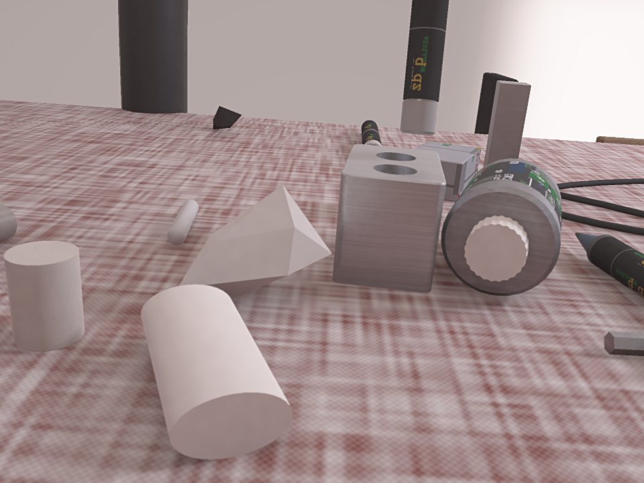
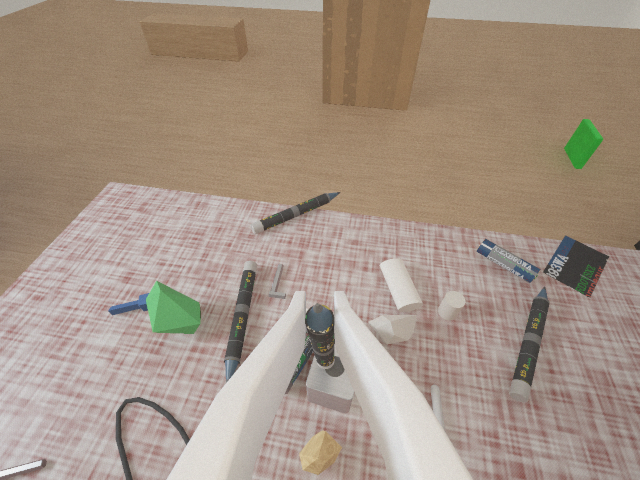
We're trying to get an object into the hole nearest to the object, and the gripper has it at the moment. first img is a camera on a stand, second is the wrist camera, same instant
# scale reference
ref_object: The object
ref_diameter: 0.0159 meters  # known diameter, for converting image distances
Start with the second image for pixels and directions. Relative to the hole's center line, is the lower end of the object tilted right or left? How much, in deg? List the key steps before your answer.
Lower end at (325, 359)
50 mm back along its center line: (323, 347)
If it were straight, that would be at (326, 334)
The difference has a component of 1.7 px left
At about 1.36 px/mm, that's 1.7 / 1.36 = 1.2 mm
Its tail end leans asin(1.2 / 50) = 1° that way, so its lower end points right
=> right, 1°

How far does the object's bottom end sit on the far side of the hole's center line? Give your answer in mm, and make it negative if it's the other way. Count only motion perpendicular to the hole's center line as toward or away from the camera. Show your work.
The second image: lower end at (325, 359), hole at (334, 366)
The first image: lower end at (417, 133), hole at (395, 156)
Let g be the gap along the axis, d the offset away from the second image's camera, and s the offset to the right in the second image
s ≈ -8.4 mm
In the second image it looks 4.5 mm out along the axis: 0.34 g + 0.94 d + 0.04 s = 4.5
In the first image it looks 10.9 mm out along the axis: 0.98 g - 0.19 d - 0.04 s = 10.9
Solving: g = 11.0 mm, d = 1.2 mm
=> 1.2

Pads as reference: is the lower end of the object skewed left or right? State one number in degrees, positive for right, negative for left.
2

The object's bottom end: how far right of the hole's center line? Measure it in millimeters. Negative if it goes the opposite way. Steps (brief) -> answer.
Lower end at (325, 359), hole at (334, 366)
Gap along the axis ≈ 11.0 mm
Pushed straight in, it lands at (325, 364)
Its miss has a component of 9.5 px left
Scale that way ≈ 1.13 px/mm
Offset = 9.5 / 1.13 = 8.4 mm
=> -8.4

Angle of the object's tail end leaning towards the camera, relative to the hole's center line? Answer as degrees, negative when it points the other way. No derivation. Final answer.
11

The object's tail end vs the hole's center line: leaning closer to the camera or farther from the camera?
closer
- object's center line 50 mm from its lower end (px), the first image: (428, 17)
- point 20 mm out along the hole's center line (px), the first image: (400, 112)
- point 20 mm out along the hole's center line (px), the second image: (335, 357)
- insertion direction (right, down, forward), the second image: [0.00, 0.65, 0.76]
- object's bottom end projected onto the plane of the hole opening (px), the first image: (414, 158)

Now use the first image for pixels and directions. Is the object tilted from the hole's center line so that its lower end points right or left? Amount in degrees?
right, 1°

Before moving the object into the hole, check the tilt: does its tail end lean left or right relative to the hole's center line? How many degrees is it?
left, 1°
